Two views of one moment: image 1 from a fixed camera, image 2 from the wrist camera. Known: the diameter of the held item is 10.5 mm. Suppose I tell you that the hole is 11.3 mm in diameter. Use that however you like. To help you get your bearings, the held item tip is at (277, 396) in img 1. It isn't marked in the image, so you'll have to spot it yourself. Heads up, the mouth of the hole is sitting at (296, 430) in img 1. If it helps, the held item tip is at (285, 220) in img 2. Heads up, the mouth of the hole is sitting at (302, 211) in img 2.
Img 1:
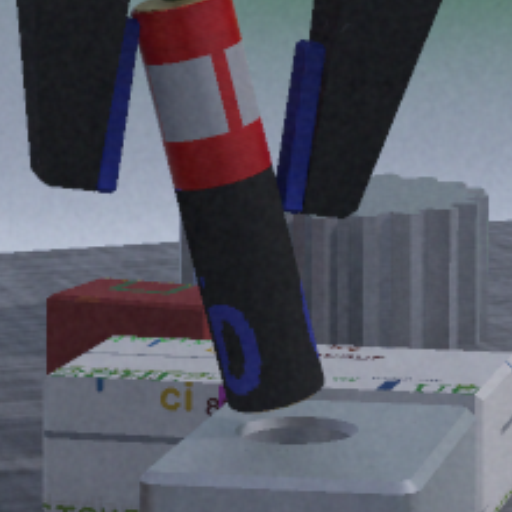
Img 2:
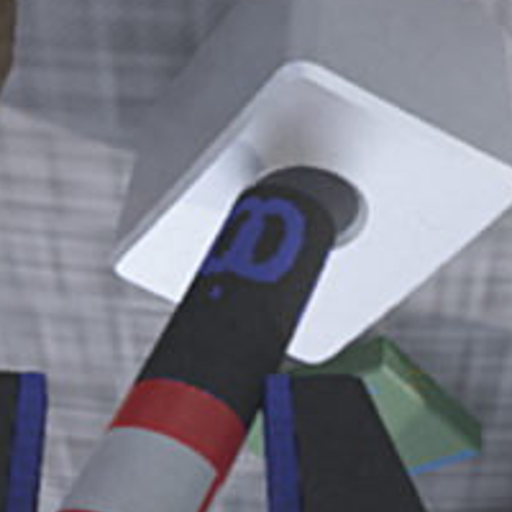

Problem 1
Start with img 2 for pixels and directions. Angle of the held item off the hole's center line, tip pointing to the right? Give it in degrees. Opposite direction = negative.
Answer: 14
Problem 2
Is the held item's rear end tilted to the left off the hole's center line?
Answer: Yes
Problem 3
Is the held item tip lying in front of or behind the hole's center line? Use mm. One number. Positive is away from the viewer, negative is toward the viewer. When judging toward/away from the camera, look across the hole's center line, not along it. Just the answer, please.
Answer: -2.1
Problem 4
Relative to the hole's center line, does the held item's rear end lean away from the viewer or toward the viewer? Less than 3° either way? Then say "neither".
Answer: neither
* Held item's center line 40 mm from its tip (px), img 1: (188, 34)
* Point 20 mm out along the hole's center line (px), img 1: (297, 242)
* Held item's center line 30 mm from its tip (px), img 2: (159, 466)
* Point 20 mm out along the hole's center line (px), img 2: (285, 371)
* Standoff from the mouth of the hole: 3.3 mm
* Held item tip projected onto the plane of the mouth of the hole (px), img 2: (288, 196)
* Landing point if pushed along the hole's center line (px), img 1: (277, 427)
